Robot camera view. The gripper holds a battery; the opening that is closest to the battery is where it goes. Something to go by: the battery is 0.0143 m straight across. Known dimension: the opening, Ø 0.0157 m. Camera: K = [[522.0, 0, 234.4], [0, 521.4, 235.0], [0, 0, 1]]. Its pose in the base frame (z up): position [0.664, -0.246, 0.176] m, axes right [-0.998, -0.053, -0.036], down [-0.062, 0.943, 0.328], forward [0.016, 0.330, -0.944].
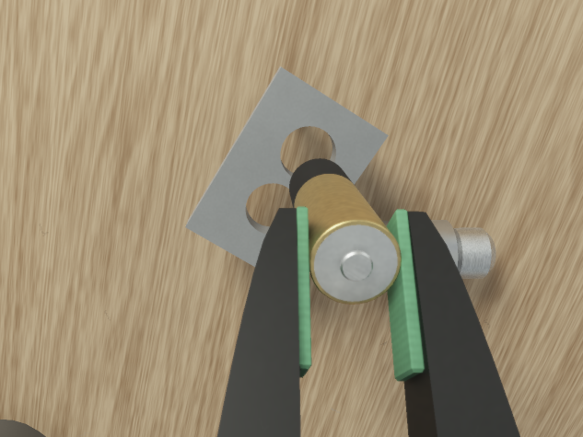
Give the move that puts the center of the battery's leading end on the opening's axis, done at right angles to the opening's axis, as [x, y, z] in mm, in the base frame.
[0.8, -4.2, 0.0]
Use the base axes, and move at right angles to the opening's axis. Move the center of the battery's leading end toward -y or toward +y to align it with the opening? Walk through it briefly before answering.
Move to the right ≈ -0.6 mm, along [-1.00, -0.05, 0.00]
Move toward the bottom of the picture ≈ -4.2 mm, along [-0.05, 1.00, 0.00]
y: -0.6 × -0.05 + -4.2 × 1.0 = -4.2 mm
=> -y
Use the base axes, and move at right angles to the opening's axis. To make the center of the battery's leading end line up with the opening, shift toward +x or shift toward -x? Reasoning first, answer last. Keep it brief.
Move to the right ≈ -0.6 mm, along [-1.00, -0.05, 0.00]
Move toward the bottom of the picture ≈ -4.2 mm, along [-0.05, 1.00, 0.00]
x: -0.6 × -1.0 + -4.2 × -0.05 = 0.8 mm
=> +x
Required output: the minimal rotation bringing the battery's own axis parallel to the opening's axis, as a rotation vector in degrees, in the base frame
[0, 0, 0]
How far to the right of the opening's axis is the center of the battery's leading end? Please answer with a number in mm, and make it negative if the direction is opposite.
0.6
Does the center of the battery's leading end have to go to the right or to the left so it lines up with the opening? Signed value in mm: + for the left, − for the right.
0.6
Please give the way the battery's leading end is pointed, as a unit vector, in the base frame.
[0.00, 0.00, -1.00]
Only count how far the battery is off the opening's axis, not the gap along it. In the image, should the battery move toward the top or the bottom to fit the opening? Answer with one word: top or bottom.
top
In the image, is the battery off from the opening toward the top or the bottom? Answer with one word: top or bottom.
bottom
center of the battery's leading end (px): (318, 186)
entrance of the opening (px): (308, 154)
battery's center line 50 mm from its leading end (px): (355, 264)
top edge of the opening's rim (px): (309, 126)
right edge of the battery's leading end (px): (347, 187)
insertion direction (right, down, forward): [0.04, -0.33, 0.94]
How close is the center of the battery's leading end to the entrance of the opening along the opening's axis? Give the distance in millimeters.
Unclear when looking along the axis: probably 16 to 32 mm. A side view would help.
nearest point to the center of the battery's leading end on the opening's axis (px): (316, 170)
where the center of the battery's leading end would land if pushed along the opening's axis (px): (309, 169)
